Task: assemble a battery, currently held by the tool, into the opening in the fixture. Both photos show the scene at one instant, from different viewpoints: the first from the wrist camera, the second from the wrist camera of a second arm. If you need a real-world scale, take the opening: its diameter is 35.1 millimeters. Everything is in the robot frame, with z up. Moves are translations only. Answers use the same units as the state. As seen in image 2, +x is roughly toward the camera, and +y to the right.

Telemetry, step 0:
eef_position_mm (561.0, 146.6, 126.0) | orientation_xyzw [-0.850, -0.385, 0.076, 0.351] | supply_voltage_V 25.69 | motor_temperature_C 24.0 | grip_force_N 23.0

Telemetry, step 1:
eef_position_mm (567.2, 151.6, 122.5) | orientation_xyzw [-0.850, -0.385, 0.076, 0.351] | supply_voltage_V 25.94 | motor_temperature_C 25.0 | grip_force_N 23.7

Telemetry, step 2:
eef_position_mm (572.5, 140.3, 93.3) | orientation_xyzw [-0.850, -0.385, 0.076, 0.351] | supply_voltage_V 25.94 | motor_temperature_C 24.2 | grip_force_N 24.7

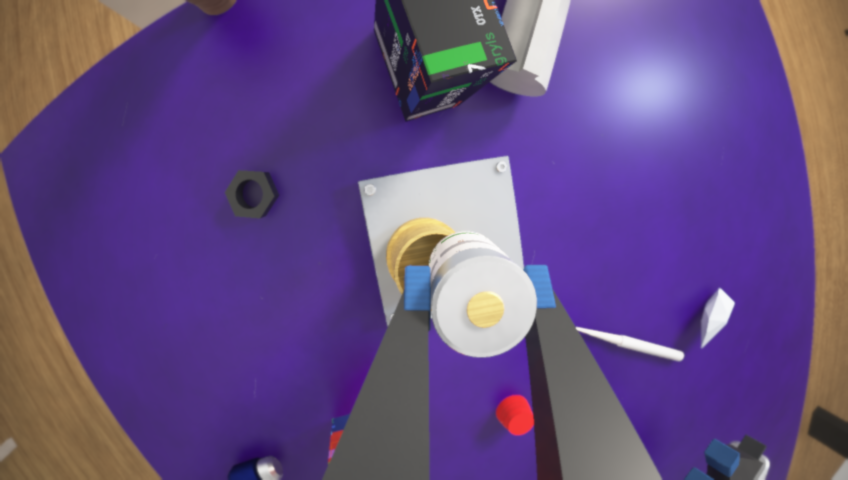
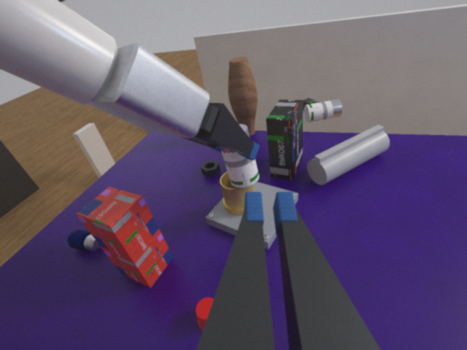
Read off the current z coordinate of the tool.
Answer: 93.3
